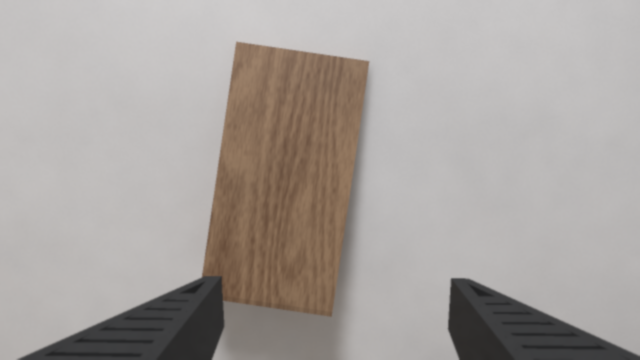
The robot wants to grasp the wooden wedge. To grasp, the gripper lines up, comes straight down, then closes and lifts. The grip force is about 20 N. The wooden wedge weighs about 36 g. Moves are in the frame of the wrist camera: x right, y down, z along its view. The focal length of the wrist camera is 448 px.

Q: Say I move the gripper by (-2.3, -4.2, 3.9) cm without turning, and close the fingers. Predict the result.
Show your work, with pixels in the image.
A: Open fingertips: (184, 164) and (358, 164)
Their height above the table: 0.5 cm
Way in: clear.
The fingers overlap it by 1.0 cm from their tips.
Width at the pads: 5.0 cm
Once gripped, the pads press on it head-on.
Weight: about 36 g
Center of mass: (281, 206), 1.6 cm horizontally from the middle of where it's gripped
The pads can hold that.
Answer: It's held firmly, and lifts cleanly.
